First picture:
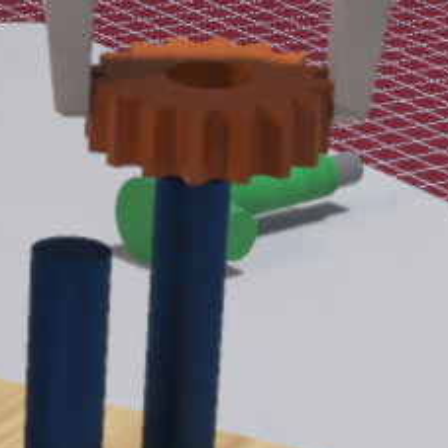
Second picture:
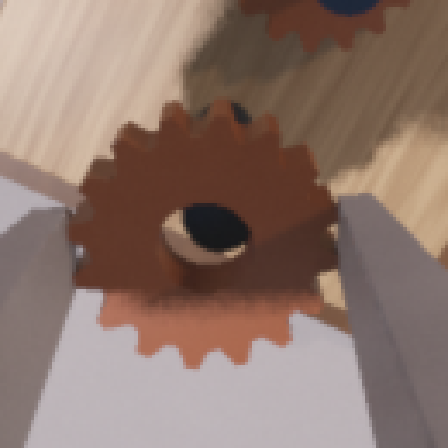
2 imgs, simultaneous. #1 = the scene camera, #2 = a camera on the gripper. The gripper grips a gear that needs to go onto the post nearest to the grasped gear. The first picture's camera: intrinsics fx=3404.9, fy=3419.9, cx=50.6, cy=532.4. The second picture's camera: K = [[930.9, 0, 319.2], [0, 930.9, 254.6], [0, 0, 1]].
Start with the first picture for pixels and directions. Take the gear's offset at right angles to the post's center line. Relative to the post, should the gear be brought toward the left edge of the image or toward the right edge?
It should be brought toward the left edge.
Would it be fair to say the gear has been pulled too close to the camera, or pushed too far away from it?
pulled
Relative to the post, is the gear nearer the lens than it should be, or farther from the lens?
Nearer
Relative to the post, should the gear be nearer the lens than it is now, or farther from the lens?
Farther
